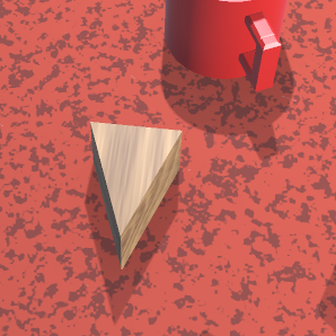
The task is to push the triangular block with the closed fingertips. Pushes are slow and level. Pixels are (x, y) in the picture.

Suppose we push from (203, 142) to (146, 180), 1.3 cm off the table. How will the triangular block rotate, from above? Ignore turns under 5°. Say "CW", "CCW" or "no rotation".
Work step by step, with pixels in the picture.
In the picture, it goes mostly left.
The center of mass is at (131, 180). Projected to the push's height, it's at (131, 188).
The push's line passes through the center of mass.
Pushing left, through the center of mass, slides it with almost no turn.
Answer: no rotation
